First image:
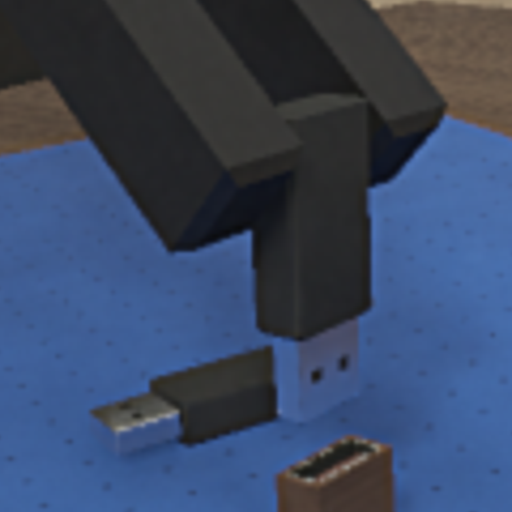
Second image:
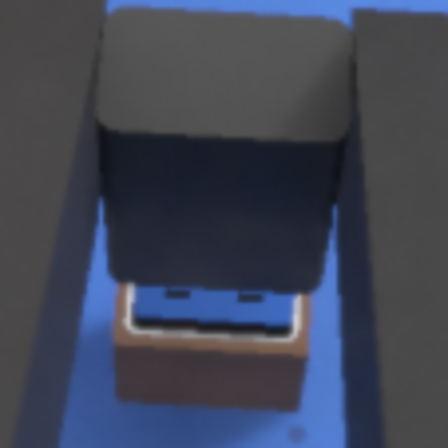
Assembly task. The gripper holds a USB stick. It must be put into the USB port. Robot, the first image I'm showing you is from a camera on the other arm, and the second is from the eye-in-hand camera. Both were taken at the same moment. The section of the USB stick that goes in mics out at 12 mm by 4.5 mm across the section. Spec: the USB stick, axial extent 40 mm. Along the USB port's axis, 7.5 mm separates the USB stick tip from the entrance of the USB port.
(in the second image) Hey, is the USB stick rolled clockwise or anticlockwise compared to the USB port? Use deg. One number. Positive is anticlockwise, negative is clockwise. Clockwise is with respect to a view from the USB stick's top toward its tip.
0

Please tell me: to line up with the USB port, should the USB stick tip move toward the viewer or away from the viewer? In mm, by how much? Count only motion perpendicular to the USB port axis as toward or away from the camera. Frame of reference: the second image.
Away, 1.8 mm

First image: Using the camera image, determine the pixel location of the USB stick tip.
[320, 406]

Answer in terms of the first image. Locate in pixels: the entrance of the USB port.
[334, 460]

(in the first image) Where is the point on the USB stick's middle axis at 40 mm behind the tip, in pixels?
[307, 108]

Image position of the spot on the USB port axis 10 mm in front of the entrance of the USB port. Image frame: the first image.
[329, 391]

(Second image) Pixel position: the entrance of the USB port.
[213, 301]

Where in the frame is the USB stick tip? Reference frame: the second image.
[214, 292]

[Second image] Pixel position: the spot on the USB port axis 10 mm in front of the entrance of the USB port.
[215, 258]

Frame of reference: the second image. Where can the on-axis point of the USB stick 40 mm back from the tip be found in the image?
[225, 74]

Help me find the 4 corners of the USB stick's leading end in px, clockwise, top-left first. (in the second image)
[137, 260], [295, 269], [292, 325], [132, 316]

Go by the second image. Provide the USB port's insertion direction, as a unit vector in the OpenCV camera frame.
[-0.02, 0.49, 0.87]

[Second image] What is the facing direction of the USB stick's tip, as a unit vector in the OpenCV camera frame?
[-0.02, 0.49, 0.87]

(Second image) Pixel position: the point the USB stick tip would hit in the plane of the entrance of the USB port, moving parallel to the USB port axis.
[212, 324]

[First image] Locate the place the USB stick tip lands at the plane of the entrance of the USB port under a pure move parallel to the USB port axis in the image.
[323, 457]

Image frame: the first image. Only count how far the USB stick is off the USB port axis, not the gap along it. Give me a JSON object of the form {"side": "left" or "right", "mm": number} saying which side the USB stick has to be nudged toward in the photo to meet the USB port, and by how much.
{"side": "right", "mm": 1.4}

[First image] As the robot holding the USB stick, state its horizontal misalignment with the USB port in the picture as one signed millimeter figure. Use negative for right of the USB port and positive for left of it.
+1.4 mm

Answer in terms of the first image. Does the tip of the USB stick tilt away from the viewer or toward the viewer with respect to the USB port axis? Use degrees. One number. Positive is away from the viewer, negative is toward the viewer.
0
